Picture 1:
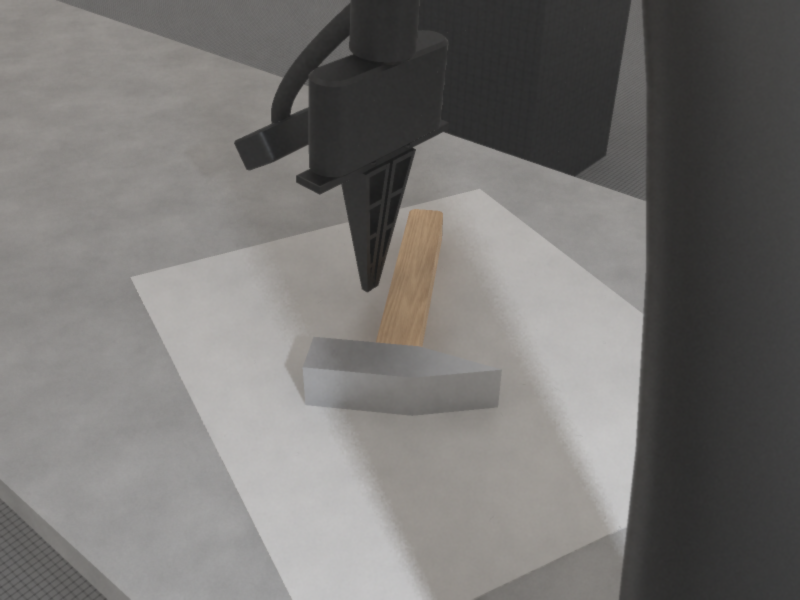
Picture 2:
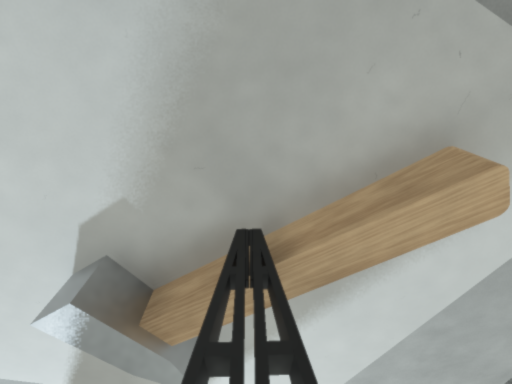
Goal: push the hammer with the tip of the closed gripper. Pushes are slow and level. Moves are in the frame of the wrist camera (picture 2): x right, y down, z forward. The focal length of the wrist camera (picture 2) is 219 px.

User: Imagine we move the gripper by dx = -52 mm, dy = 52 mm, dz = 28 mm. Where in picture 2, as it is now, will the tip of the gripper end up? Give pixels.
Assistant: (166, 308)

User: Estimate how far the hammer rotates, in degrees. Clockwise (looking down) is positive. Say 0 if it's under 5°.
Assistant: 17
